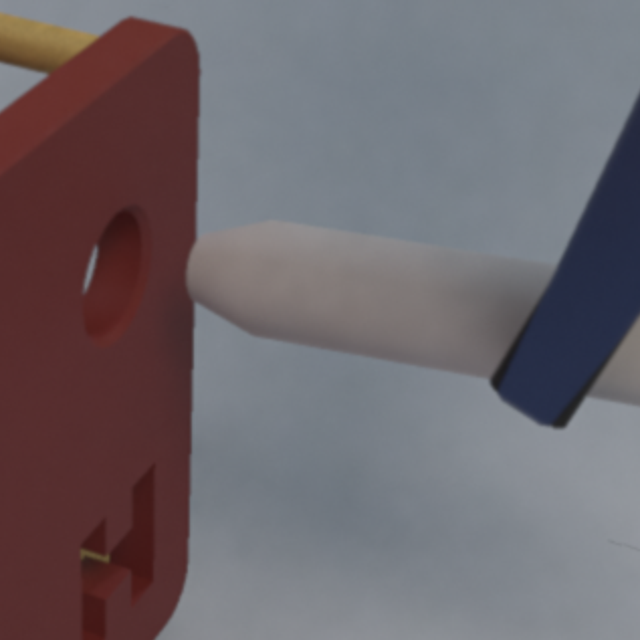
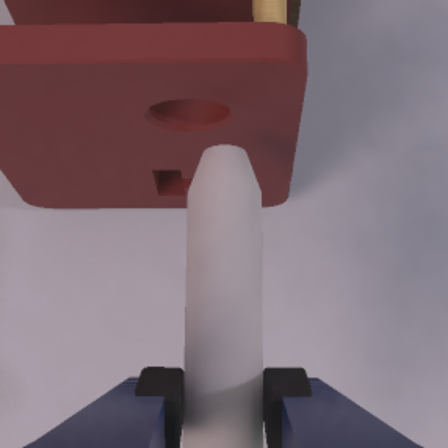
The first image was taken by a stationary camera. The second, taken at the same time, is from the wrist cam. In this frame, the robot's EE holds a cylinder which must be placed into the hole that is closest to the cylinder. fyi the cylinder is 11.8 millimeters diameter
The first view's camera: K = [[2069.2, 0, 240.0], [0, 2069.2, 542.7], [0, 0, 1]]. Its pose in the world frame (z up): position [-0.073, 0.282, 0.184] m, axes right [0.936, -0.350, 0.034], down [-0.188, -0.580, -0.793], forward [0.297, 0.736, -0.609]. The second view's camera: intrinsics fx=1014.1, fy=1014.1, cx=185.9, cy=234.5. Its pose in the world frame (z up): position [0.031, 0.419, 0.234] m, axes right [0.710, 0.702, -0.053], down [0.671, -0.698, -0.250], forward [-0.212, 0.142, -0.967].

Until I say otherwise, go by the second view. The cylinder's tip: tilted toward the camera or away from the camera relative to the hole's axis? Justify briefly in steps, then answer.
If it were straight, the cylinder would be seen about 71° from end-on
It's seen about 65° from end-on
Its back end leans 71 - 65 = 6° toward the camera, so its tip points away from the camera
So: away
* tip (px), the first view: (202, 267)
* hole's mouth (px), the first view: (118, 276)
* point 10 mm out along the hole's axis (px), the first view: (207, 301)
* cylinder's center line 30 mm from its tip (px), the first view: (479, 315)
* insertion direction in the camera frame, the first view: [-0.90, -0.29, 0.32]
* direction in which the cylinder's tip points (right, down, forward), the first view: [-0.90, -0.20, 0.39]
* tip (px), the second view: (224, 154)
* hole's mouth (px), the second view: (189, 116)
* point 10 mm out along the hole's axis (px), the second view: (188, 174)
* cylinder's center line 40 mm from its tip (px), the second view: (223, 399)
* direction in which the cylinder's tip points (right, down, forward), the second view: [0.02, -0.94, 0.35]
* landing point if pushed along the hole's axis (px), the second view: (224, 115)
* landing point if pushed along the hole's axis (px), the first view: (144, 252)
